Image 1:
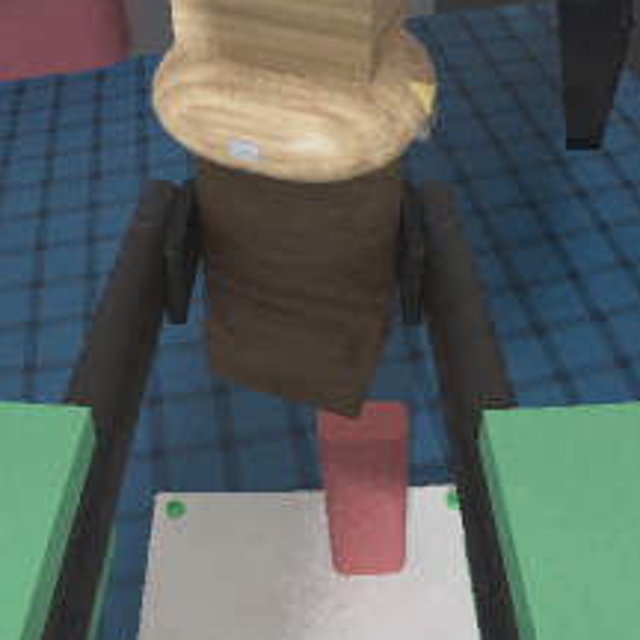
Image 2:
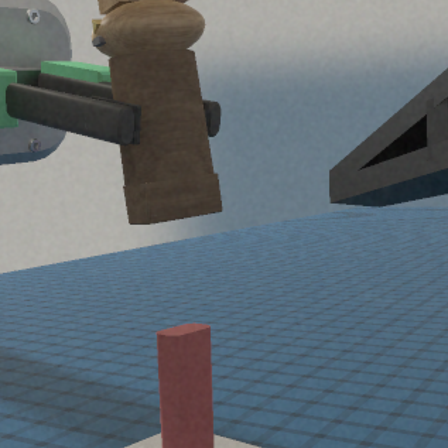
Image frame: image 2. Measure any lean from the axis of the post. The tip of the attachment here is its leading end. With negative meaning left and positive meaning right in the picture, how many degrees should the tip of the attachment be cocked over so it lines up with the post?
-6°
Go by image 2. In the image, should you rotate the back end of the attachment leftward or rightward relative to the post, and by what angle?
Rightward, 6°
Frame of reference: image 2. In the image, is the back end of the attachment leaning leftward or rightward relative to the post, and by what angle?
Leftward, 6°
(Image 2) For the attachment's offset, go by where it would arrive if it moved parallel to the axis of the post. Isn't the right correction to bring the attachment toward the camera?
Yes
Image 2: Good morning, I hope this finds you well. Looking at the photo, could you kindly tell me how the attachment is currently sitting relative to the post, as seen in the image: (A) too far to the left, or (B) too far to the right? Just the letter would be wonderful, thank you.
A
